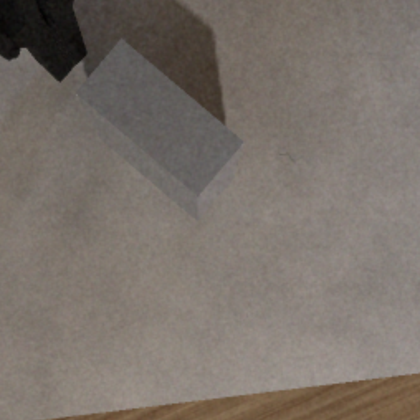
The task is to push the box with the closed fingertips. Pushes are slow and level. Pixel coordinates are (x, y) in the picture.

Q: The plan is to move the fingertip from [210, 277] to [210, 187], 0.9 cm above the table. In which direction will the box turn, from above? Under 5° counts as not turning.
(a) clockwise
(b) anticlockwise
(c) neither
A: b
